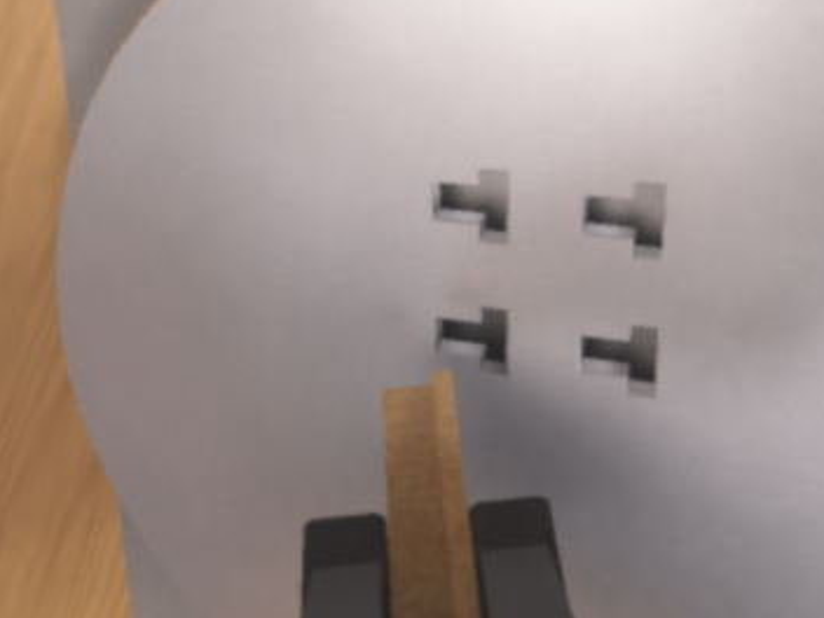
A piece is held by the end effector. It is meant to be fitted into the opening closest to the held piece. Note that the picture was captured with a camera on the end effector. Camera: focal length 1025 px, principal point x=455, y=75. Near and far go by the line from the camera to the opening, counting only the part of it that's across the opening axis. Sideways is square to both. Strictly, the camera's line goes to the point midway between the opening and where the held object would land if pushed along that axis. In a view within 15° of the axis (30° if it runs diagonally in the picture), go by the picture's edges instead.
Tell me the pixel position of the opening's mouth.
x=470, y=339
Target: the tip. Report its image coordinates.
x=418, y=396
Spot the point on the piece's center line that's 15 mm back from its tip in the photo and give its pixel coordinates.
x=425, y=497
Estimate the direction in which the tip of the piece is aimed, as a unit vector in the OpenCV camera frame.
[-0.09, -0.54, 0.83]
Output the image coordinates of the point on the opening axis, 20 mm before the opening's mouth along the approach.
x=431, y=421
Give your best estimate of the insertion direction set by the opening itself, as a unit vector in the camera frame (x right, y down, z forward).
[0.26, -0.27, 0.93]
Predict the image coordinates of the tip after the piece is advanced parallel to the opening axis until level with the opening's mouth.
x=445, y=343
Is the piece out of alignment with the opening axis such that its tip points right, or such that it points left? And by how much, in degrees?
Left, 25 deg
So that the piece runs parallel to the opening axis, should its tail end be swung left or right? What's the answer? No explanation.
Left
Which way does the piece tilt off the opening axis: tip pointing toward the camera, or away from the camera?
Toward
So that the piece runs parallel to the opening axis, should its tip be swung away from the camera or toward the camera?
Away
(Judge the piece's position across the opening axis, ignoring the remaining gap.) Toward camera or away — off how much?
3 mm away from the camera.
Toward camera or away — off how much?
3 mm away from the camera.
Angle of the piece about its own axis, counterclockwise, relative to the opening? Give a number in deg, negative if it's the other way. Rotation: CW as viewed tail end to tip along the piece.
0
